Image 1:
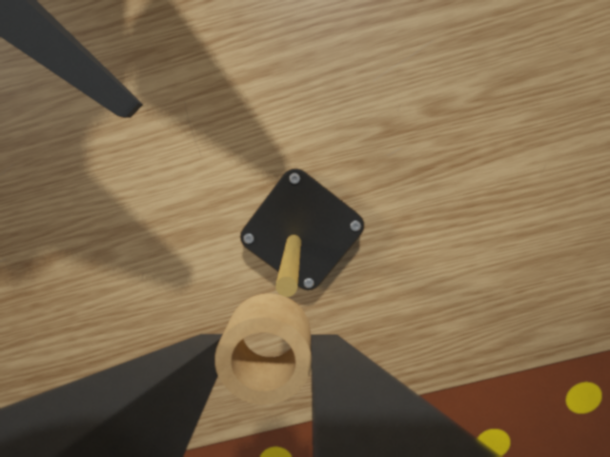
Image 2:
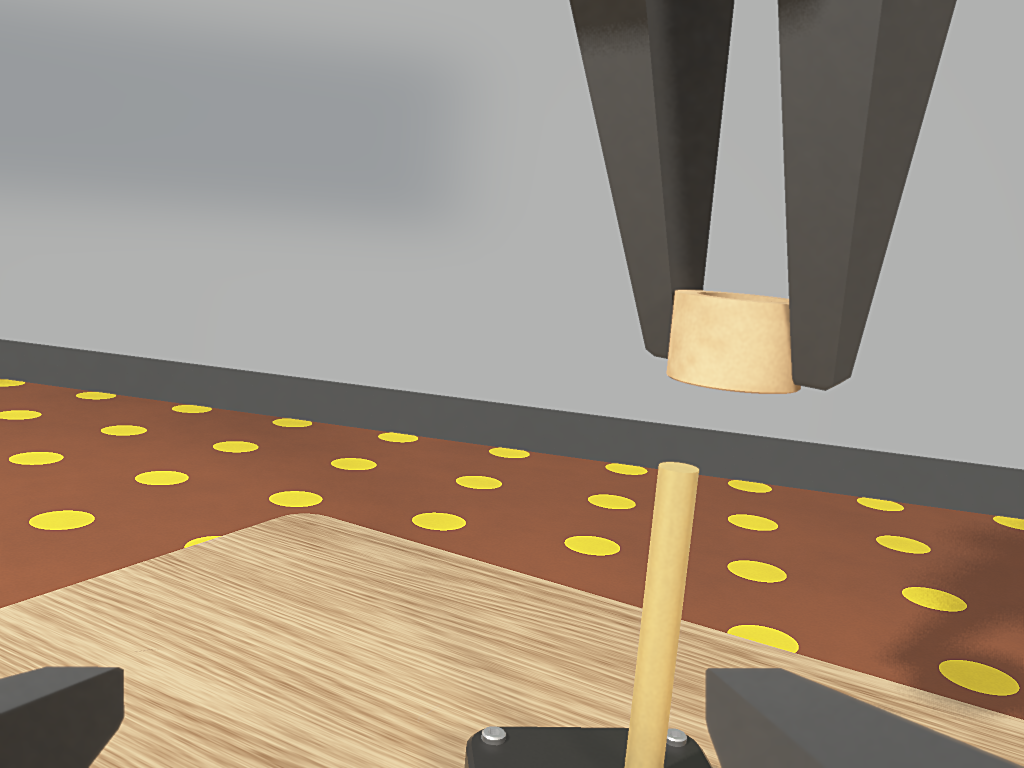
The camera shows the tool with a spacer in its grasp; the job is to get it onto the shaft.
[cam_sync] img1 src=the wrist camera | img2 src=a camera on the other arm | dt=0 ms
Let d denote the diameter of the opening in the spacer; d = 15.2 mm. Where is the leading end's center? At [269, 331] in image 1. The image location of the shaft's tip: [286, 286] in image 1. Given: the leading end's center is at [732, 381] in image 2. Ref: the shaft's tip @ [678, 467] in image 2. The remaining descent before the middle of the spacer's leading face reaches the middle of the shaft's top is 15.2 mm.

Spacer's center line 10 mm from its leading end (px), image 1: [265, 351]
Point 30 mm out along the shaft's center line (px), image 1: [278, 333]
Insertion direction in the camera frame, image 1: [0.01, -0.19, 0.98]
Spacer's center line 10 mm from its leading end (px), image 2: [739, 323]
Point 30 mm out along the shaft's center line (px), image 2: [699, 292]
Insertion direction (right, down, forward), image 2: [-0.08, 0.98, 0.16]
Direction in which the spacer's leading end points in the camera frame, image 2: [-0.08, 0.98, 0.16]
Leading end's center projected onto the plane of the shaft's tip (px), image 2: [721, 467]
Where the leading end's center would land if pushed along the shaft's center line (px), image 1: [274, 308]

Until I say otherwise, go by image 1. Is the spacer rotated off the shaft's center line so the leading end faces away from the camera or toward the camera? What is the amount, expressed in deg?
0°

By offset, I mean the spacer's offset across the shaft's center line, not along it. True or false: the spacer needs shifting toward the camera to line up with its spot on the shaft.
True

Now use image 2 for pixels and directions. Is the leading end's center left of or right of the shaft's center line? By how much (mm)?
Right, 7.2 mm

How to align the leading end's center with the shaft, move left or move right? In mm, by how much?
Left, 7.2 mm
